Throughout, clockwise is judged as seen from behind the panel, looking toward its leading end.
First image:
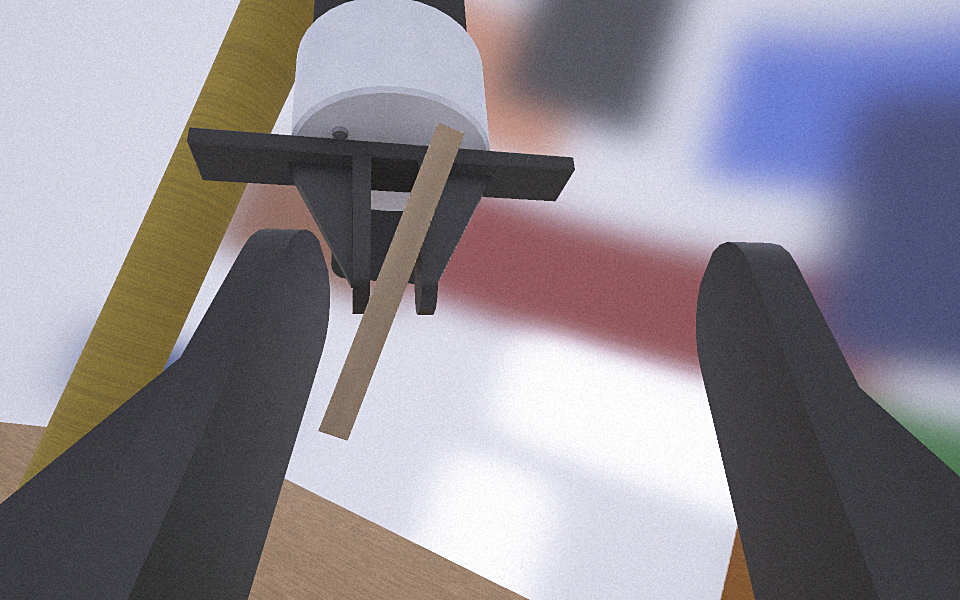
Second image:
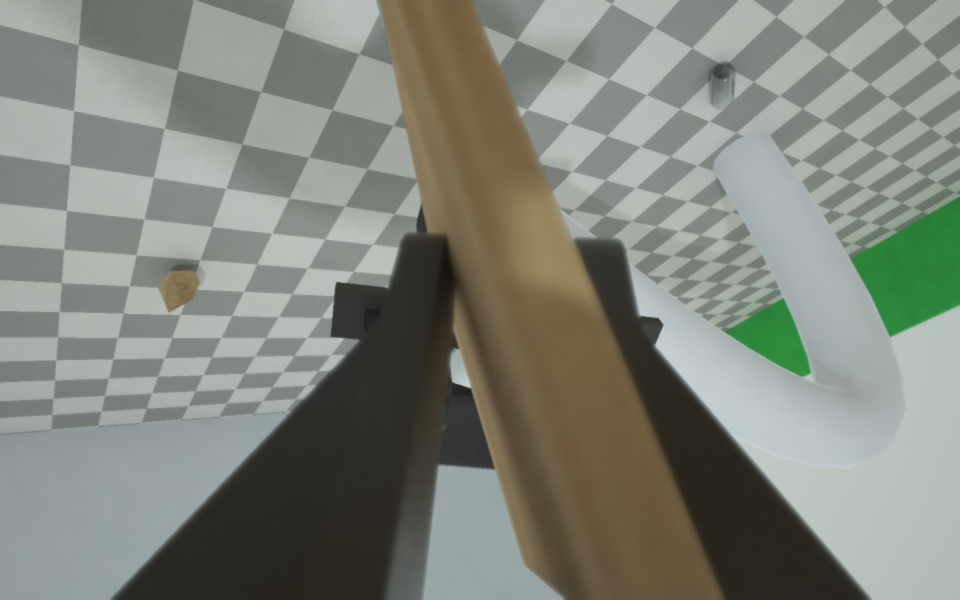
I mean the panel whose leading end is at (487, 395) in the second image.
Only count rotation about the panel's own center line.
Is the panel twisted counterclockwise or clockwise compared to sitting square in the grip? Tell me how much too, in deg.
20 degrees counterclockwise
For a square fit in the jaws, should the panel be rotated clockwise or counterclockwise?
clockwise
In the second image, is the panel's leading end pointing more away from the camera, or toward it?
away
